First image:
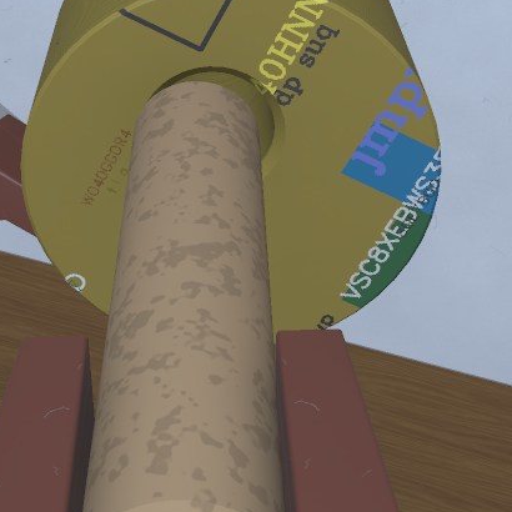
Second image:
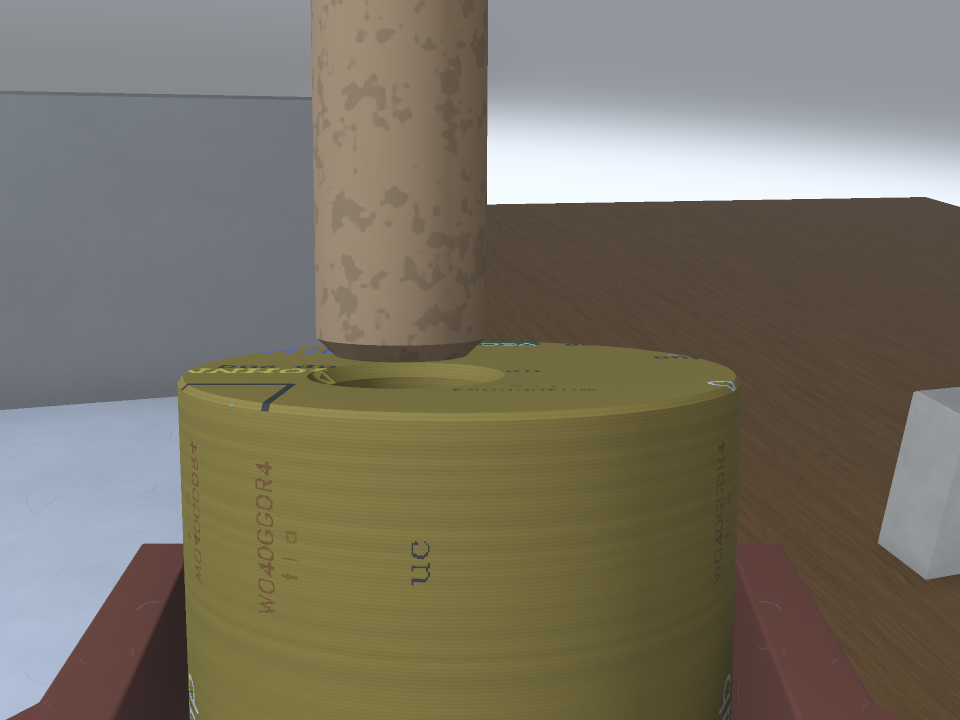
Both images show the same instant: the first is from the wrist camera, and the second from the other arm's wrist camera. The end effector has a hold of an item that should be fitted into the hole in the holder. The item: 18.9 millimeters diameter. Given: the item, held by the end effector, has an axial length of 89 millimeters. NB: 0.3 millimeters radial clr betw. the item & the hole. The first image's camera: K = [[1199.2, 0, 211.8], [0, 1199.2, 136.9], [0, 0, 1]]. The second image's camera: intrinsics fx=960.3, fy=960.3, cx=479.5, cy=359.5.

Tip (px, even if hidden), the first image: (196, 132)
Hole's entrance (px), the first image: (212, 133)
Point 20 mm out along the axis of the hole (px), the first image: (213, 198)
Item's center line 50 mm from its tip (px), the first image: (190, 329)
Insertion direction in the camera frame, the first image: [-0.01, -0.45, 0.89]
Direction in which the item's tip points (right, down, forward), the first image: [0.00, -0.46, 0.89]
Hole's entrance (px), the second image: (406, 374)
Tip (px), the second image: (401, 353)
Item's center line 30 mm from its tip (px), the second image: (400, 78)
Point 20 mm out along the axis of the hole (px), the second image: (404, 198)
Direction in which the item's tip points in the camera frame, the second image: [-0.01, 0.99, 0.13]
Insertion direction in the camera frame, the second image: [0.00, 0.99, 0.12]
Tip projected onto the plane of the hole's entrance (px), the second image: (401, 377)
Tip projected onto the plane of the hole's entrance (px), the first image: (196, 124)

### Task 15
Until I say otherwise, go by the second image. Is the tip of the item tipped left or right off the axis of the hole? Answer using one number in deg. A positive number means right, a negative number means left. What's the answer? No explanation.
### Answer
-0.3

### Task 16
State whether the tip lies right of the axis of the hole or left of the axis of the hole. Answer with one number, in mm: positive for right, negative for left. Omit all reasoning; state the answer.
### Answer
-1

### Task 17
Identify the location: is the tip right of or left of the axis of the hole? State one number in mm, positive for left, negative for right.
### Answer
1

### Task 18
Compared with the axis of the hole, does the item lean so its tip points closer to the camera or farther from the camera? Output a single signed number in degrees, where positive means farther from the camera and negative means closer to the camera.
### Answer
0.6

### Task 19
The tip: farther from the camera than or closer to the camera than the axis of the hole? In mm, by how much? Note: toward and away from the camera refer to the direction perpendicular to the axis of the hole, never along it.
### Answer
Closer, 3 mm

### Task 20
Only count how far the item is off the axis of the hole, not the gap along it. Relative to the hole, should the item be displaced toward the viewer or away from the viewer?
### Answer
Away from the viewer
